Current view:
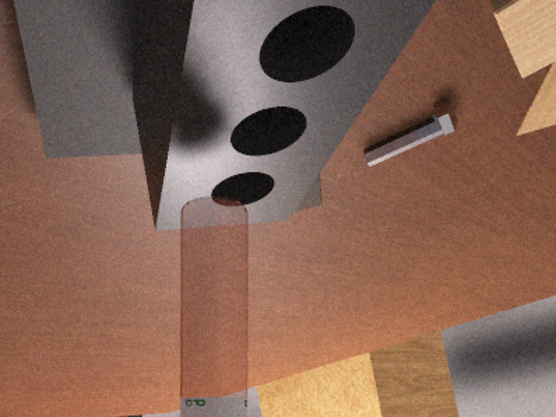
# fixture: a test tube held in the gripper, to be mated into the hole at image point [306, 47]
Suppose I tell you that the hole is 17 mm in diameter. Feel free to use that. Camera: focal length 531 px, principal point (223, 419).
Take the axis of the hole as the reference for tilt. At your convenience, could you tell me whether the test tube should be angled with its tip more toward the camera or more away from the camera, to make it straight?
Away
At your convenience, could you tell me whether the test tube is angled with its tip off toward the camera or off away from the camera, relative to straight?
Toward
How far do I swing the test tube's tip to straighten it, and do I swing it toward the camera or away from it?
3°, away from the camera
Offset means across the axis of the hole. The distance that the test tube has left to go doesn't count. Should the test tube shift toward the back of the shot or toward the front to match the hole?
Toward the front
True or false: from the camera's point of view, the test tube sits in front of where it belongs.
False
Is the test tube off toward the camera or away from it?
away
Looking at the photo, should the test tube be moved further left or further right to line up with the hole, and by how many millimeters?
Further right, 24.1 mm
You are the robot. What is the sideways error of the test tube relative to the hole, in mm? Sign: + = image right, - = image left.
-24.1 mm
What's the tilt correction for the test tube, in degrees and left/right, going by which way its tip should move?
11° left
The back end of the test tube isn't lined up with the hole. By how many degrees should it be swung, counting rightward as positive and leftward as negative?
+11°
